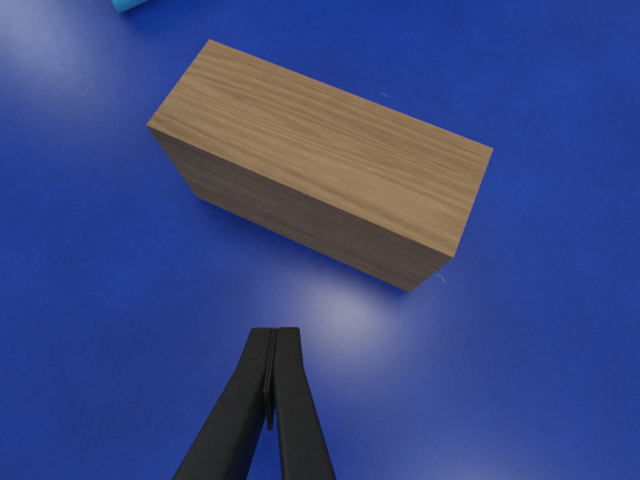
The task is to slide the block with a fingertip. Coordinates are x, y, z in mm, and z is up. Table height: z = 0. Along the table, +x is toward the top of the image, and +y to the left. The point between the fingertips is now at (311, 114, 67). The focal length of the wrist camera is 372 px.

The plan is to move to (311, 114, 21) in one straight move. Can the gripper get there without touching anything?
Yes.

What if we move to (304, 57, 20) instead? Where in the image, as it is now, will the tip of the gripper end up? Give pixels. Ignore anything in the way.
(394, 364)

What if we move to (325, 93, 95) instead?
(329, 298)

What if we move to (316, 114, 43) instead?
(282, 337)
